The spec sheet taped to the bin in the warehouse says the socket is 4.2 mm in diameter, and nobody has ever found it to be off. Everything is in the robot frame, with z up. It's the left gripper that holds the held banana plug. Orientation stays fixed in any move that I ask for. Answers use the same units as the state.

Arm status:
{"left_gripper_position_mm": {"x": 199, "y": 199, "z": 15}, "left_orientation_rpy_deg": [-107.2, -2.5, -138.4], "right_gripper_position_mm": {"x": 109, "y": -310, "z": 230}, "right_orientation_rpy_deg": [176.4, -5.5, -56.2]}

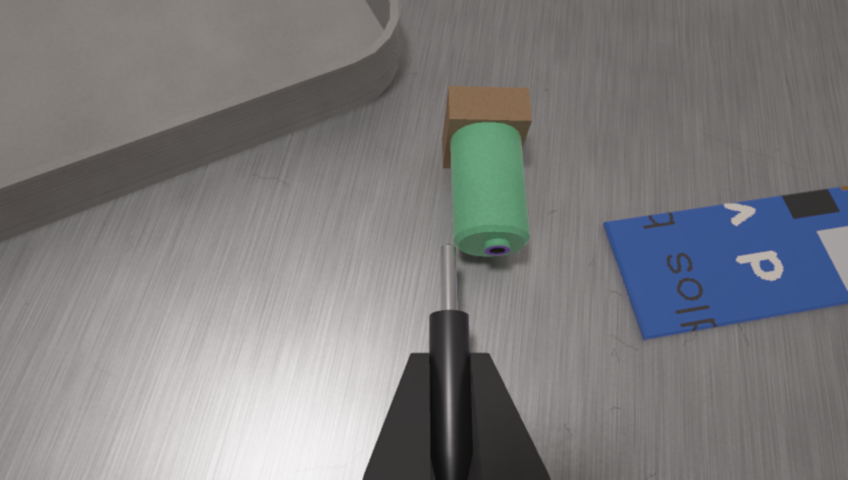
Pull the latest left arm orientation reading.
[-107.2, -2.5, -138.4]
